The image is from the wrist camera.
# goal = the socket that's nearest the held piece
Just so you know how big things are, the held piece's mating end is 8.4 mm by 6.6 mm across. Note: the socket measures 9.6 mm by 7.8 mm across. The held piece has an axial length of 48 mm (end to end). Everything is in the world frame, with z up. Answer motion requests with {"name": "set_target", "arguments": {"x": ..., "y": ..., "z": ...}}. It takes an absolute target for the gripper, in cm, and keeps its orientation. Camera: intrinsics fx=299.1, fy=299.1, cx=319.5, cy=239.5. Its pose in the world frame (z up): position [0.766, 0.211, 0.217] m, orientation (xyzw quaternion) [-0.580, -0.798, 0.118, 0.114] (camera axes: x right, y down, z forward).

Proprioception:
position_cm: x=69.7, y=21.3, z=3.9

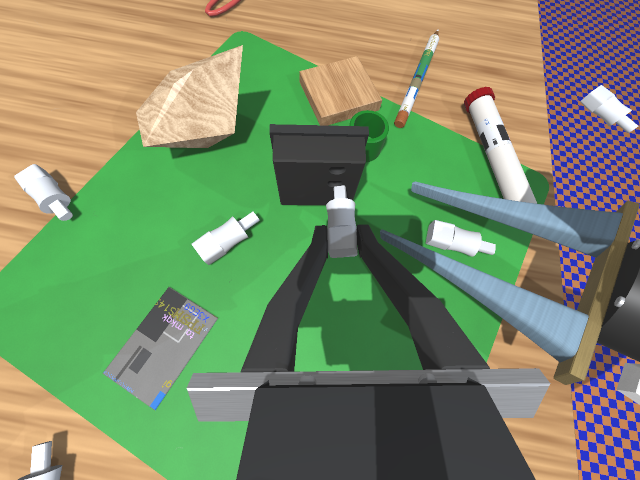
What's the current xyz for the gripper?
x=69.7, y=21.3, z=3.9
